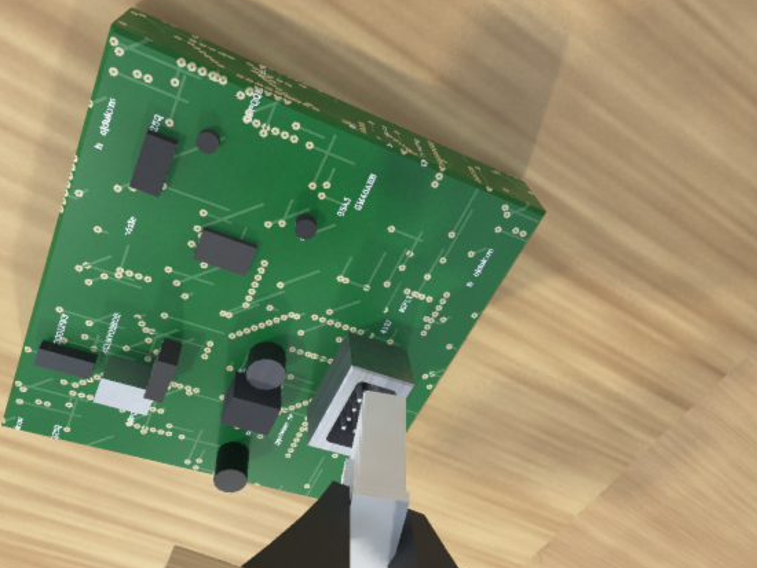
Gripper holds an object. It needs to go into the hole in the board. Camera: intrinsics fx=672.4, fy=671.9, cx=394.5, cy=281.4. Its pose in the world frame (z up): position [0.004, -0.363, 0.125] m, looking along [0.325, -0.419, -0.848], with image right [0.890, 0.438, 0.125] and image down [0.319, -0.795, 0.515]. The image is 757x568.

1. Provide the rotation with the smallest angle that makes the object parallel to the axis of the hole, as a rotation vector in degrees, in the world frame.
[0, 9, 0]

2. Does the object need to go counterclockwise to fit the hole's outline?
No

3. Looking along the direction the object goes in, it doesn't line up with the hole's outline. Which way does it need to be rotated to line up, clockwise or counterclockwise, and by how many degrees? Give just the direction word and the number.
clockwise 15

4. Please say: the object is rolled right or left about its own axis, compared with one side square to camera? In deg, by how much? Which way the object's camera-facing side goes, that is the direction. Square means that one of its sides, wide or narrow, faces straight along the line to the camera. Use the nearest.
right, 8 degrees

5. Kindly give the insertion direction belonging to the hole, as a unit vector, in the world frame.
[0.00, 0.00, -1.00]

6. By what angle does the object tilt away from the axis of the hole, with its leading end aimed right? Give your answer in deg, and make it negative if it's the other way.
8

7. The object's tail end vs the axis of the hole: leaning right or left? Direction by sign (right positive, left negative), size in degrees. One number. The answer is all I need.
-8

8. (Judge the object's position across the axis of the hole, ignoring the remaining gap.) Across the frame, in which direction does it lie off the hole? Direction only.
right

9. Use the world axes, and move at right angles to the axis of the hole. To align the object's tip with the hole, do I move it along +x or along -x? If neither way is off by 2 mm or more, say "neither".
neither

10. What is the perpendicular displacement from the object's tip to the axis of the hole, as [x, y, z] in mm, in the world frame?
[-0.1, -5.5, 0.0]

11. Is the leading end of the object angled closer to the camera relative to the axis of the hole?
no

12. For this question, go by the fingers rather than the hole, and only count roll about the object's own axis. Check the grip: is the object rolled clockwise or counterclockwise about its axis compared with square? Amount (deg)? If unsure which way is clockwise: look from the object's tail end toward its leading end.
counterclockwise, 15 degrees

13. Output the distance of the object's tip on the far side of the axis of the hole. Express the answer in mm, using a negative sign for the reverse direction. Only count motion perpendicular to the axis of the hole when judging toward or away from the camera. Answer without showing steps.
-4.6

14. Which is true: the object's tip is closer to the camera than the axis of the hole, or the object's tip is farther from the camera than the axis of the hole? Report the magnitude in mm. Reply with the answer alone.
closer, 4.6 mm
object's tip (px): [377, 426]
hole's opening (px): [360, 416]
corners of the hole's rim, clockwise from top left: [358, 380], [398, 391], [362, 451], [324, 441]
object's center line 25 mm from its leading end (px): [371, 538]
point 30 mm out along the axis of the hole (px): [376, 549]
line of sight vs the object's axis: 40 degrees
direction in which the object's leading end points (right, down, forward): [0.02, -0.46, 0.89]
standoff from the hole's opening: 8.3 mm
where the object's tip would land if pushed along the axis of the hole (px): [373, 396]
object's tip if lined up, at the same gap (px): [364, 447]
